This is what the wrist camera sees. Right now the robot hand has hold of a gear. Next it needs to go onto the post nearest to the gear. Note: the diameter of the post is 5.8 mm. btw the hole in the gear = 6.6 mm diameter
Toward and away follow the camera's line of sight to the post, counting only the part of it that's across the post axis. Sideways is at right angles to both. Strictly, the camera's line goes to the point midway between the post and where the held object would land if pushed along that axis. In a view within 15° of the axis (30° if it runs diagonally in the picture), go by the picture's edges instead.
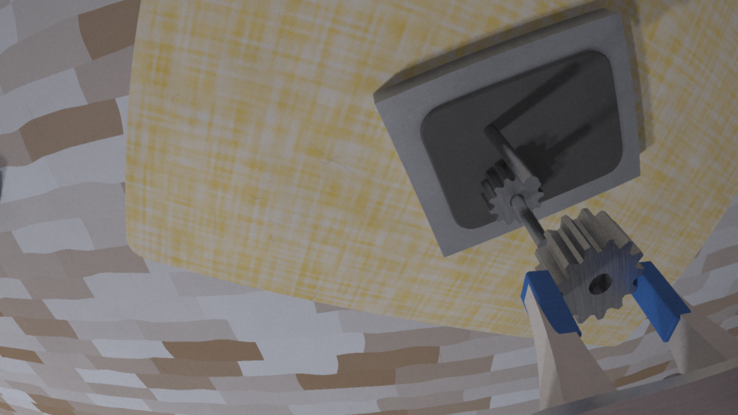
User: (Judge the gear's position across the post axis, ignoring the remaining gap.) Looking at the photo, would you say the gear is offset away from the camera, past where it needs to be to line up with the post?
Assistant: Yes
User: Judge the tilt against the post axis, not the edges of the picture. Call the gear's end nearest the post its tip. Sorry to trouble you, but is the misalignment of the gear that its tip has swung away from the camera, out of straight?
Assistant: Yes
